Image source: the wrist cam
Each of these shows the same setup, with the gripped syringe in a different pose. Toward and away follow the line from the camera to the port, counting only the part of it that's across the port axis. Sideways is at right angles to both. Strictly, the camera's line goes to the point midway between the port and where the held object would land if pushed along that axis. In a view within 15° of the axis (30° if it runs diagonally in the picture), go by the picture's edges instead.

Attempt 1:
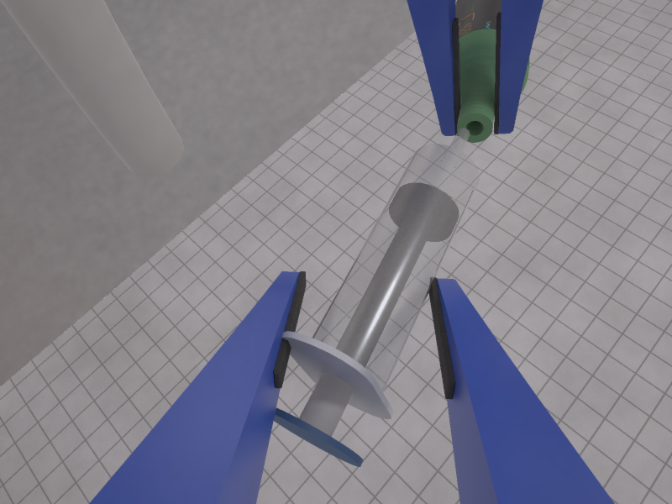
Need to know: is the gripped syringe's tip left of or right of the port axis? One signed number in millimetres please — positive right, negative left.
-3.2
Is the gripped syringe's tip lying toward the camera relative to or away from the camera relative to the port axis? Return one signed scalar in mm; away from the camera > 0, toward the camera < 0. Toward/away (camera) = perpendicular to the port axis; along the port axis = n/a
-0.4
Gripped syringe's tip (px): (464, 132)

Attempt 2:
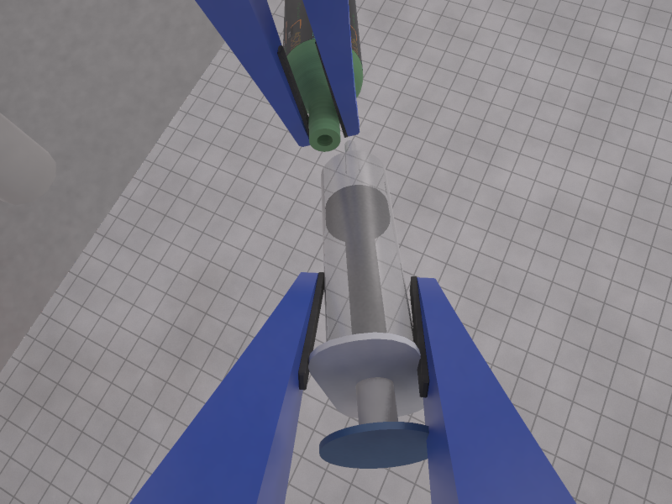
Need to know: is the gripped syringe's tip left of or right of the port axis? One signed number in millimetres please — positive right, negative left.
9.3
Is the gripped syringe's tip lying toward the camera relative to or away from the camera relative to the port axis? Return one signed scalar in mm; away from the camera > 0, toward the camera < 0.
-0.1
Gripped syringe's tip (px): (350, 144)

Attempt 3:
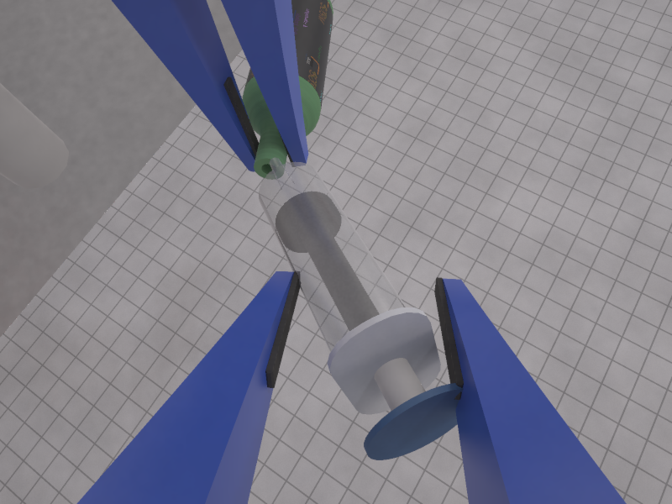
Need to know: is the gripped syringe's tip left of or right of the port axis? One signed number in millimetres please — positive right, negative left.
1.5
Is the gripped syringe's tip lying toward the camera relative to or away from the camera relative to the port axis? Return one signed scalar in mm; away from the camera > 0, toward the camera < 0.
-7.2
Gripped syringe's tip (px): (274, 162)

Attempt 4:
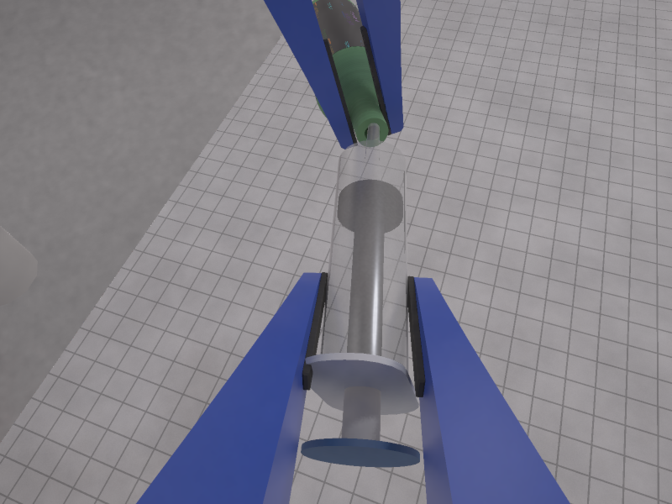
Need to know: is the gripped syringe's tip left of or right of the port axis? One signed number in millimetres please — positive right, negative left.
1.1
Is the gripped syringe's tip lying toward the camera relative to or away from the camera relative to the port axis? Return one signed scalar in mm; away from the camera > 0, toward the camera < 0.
-2.9
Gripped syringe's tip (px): (373, 127)
